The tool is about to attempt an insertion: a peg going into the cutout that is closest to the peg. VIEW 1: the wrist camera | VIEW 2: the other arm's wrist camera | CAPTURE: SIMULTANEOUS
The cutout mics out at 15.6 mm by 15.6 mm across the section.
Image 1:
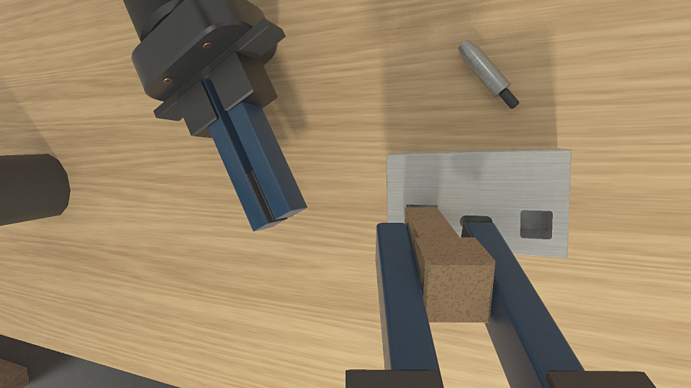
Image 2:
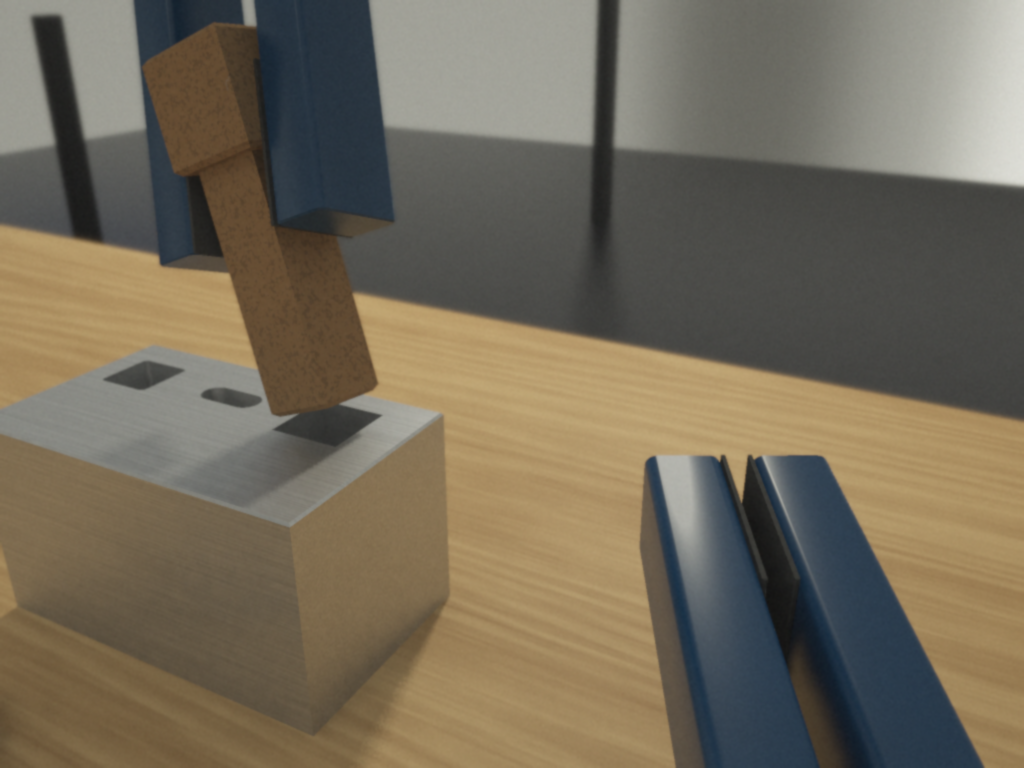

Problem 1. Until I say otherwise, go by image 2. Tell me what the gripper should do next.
Swing the peg's rear end 11° to the right and 19° nearer to the camera, pivoting on its tip. Roll it 3° anticlockwise, as seen from its rear end. Then push it straight in.

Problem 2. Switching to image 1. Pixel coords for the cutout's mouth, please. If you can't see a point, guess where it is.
(421, 220)

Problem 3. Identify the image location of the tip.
(419, 221)

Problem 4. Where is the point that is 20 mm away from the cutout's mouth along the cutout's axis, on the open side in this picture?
(413, 228)

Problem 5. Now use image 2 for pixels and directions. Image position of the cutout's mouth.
(328, 422)

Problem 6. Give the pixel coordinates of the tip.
(327, 403)

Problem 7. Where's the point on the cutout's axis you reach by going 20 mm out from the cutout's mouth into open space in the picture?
(319, 328)

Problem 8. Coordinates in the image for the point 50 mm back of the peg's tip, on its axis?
(253, 153)

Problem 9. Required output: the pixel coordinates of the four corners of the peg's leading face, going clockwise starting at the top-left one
(280, 417), (326, 399), (373, 390), (327, 408)

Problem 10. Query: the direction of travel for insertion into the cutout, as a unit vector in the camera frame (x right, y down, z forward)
[0.00, 0.91, 0.41]

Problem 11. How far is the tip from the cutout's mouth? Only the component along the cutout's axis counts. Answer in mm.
4 mm

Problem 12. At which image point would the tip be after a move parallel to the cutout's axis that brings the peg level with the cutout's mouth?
(328, 422)

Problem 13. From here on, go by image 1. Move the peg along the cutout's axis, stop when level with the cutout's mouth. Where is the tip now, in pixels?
(421, 220)

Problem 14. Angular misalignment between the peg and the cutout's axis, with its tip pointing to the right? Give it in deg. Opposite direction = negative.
-21

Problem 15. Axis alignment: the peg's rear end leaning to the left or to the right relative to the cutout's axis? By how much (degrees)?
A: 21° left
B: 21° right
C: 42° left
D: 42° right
B

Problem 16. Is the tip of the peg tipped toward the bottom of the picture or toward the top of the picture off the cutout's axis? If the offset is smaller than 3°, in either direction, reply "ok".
up
